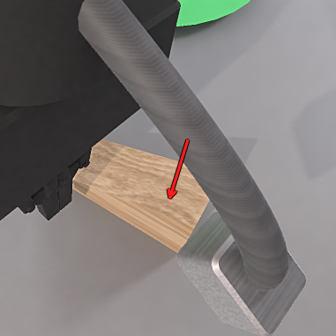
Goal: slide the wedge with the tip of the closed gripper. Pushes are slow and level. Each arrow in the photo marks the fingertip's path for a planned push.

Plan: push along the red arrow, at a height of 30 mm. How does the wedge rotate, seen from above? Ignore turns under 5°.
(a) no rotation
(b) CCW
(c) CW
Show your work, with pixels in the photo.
The push goes from (187, 140) to (170, 197).
In the photo, it goes mostly down.
The center of mass is at (143, 189). Projected to the push's height, it's at (145, 179).
The push's line passes right of the center of mass.
Pushing down, right of the center of mass, turns it clockwise.
Answer: c
